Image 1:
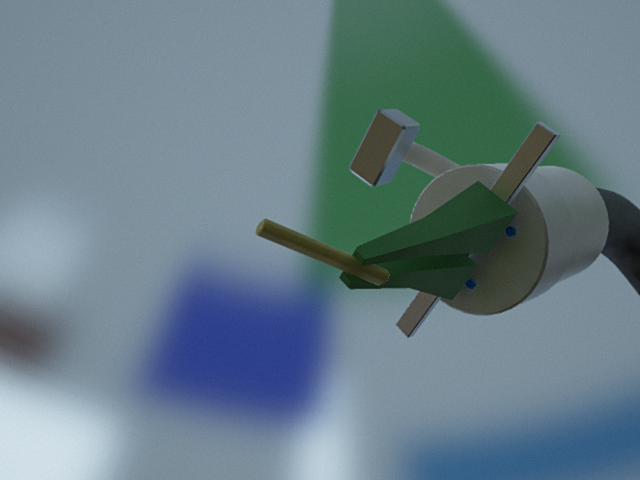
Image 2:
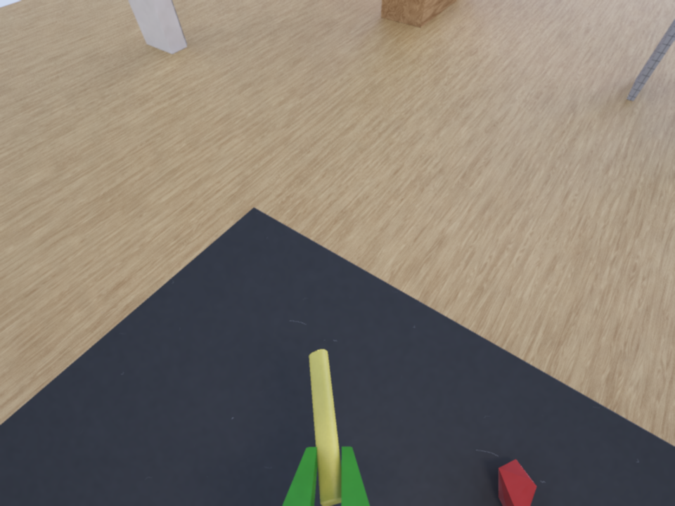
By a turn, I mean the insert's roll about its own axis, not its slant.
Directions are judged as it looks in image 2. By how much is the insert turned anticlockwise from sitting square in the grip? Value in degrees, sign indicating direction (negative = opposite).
+29
